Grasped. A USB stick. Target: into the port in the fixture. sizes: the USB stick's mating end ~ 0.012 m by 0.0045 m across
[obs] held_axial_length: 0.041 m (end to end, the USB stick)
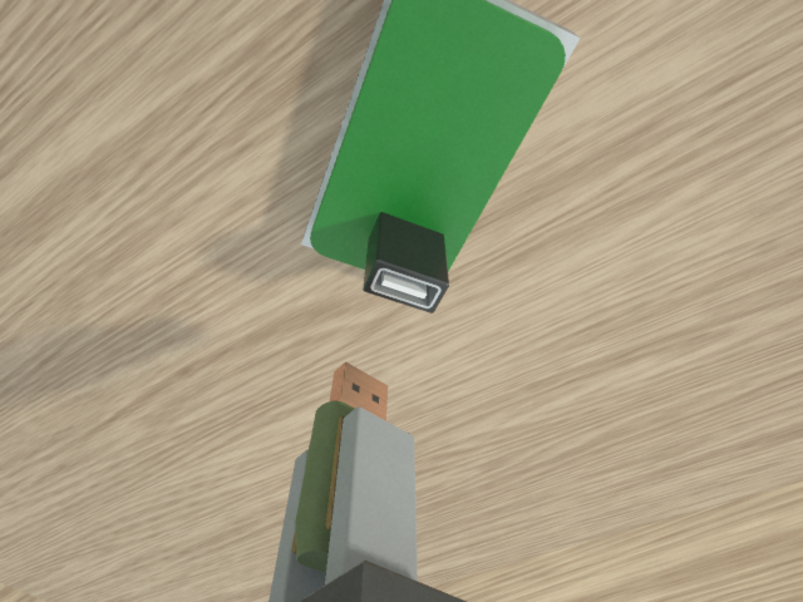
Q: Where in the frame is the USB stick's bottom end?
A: (361, 378)

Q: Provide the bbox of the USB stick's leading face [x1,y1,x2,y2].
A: [333, 360, 388, 394]

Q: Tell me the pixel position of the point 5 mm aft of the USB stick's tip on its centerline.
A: (359, 395)

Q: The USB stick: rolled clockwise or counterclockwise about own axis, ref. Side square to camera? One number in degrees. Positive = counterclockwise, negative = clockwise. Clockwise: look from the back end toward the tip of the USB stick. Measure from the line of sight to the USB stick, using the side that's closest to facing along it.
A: -33

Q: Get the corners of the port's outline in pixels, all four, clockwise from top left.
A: (381, 269), (439, 288), (429, 307), (372, 288)

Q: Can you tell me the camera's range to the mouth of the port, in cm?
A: 10.9 cm

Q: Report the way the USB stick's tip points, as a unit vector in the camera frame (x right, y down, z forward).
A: [0.03, -0.65, 0.76]

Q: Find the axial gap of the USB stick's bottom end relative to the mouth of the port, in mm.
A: 6 mm

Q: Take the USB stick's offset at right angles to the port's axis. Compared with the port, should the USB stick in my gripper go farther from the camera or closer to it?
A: It should go closer to the camera.

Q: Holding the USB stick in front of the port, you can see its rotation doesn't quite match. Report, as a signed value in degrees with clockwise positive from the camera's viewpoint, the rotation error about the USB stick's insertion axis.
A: +18 degrees

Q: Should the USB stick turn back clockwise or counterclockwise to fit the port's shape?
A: counterclockwise

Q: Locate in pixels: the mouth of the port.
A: (405, 288)

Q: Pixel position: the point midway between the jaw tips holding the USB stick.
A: (354, 443)

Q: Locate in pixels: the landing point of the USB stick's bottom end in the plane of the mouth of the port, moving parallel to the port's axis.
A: (363, 360)
